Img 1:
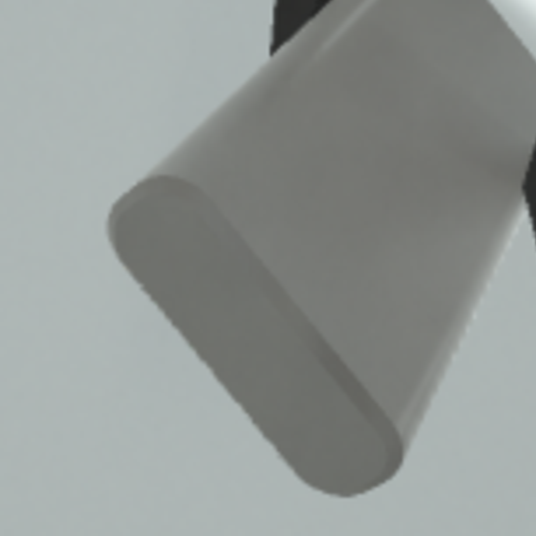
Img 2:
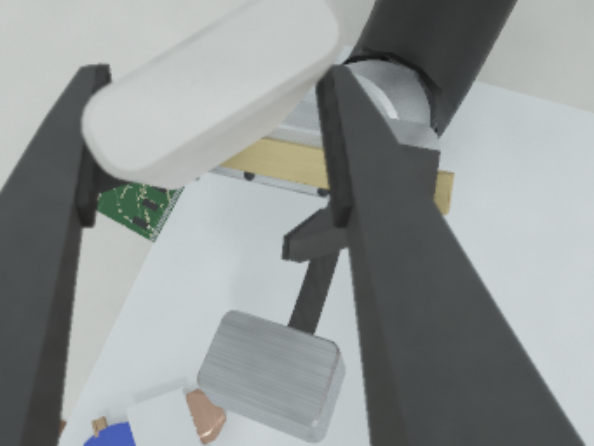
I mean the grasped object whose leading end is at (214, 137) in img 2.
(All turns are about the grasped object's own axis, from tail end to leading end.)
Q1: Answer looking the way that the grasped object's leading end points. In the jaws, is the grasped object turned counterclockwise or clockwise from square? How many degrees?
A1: Counterclockwise, 32 degrees

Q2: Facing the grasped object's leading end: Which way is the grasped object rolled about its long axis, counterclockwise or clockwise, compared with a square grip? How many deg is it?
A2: Clockwise, 32 degrees

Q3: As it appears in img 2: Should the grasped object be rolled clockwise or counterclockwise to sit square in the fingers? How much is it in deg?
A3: Clockwise, 32 degrees

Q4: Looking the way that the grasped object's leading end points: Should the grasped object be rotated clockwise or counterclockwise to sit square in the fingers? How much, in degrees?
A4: Clockwise, 32 degrees
